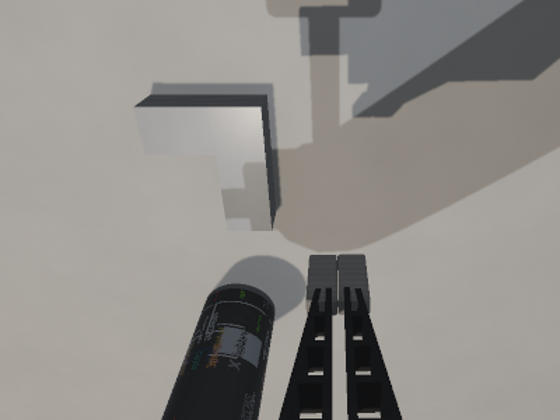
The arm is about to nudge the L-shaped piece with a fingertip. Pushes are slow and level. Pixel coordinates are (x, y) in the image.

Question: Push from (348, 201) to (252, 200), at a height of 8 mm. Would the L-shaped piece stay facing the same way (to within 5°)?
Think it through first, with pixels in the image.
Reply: In the image, it goes mostly left.
The center of mass is at (226, 152).
The push's line passes below the center of mass.
Pushing left, below the center of mass, turns it clockwise.
Answer: No.
